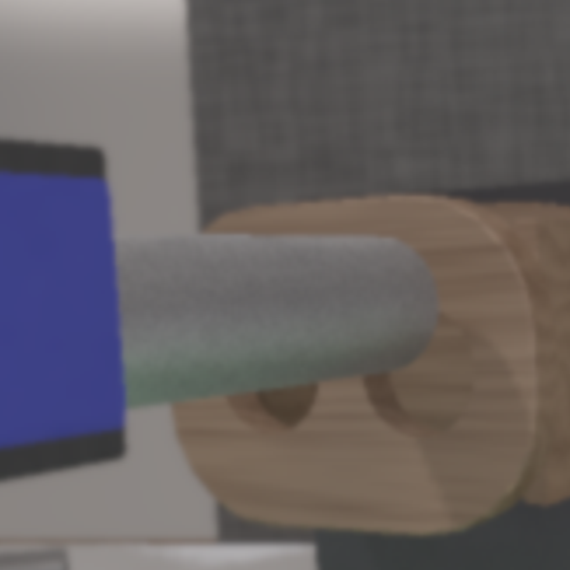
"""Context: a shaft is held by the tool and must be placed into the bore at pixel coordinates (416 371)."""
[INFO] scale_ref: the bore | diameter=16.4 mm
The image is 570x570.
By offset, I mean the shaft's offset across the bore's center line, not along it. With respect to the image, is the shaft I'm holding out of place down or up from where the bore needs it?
up
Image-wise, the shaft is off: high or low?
High
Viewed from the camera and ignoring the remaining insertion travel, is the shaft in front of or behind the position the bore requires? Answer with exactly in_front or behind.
in_front
